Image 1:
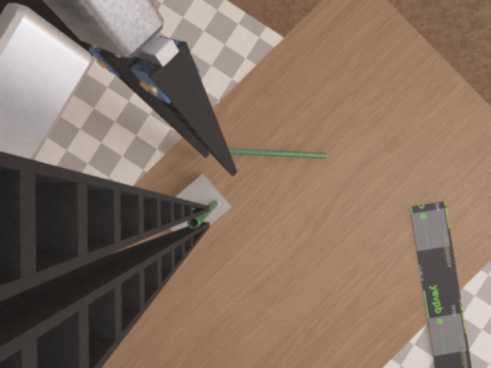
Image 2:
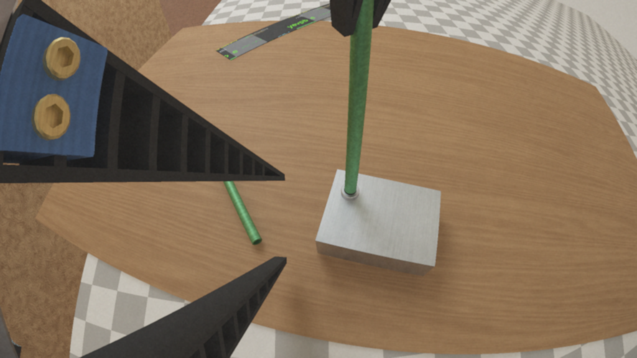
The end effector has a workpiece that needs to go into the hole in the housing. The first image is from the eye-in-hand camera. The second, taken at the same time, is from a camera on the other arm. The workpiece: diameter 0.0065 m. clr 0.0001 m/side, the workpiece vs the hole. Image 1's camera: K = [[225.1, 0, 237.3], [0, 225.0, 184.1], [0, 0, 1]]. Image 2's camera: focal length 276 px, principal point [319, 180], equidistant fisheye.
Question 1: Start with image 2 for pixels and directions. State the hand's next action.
It's lined up and straight, so guide it straight in.
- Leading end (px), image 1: [214, 204]
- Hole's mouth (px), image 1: [214, 203]
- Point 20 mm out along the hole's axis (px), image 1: [212, 205]
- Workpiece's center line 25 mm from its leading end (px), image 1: [211, 206]
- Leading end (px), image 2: [350, 188]
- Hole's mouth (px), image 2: [350, 189]
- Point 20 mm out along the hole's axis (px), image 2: [352, 167]
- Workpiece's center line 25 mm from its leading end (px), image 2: [352, 159]
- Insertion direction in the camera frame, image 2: [0.05, 0.55, 0.83]
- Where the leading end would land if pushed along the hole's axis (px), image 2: [350, 189]
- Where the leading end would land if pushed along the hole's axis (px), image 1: [214, 203]
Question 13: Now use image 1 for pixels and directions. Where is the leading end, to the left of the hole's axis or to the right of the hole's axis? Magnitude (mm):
0.1 mm left
